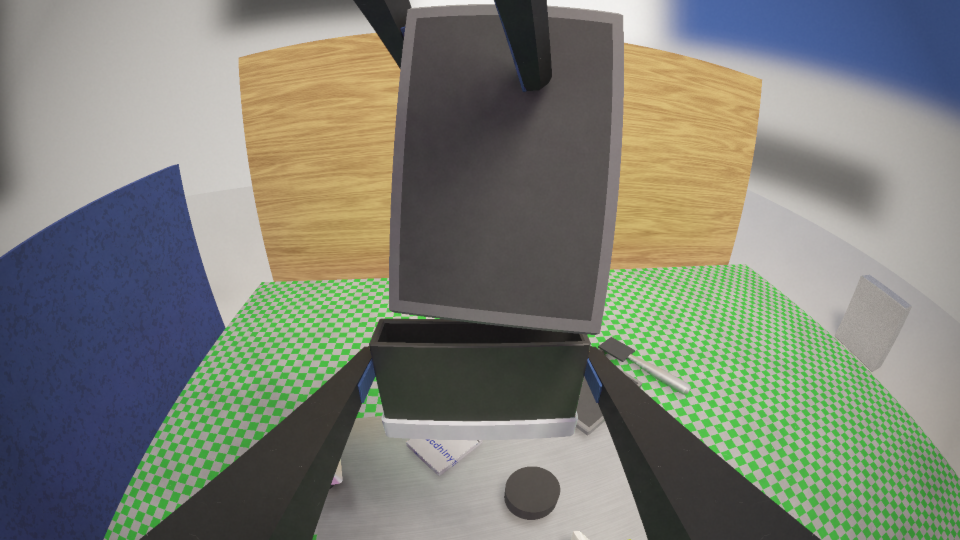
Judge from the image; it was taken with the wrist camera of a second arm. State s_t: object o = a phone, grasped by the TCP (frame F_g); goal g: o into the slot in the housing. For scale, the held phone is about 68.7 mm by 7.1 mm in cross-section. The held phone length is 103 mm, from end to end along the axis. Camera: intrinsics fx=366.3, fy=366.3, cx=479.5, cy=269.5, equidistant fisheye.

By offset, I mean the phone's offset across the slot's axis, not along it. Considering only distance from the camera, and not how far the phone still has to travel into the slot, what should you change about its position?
Move it farther from the camera

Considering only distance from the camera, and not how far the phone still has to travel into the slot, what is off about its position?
It is too close to the camera

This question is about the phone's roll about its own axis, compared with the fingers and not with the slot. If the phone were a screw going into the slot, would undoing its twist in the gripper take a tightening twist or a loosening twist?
It would take a tightening twist of 31 degrees.

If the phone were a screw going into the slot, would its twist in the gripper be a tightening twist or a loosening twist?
It would be a loosening twist of 31 degrees.

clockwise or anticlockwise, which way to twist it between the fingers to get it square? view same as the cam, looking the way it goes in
clockwise

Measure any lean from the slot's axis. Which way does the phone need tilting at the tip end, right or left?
Right

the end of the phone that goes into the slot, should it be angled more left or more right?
right

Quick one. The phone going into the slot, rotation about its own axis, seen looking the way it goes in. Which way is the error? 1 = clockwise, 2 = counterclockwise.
1

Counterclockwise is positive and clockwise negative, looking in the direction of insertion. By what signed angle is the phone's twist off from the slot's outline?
-10°

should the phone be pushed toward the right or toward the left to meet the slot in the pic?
toward the left

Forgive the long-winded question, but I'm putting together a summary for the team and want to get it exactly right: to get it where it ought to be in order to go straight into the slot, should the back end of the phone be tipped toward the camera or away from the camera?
Toward

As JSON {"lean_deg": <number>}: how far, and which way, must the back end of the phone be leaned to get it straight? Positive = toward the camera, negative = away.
{"lean_deg": 12}

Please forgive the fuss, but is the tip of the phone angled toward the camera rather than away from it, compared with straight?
Yes
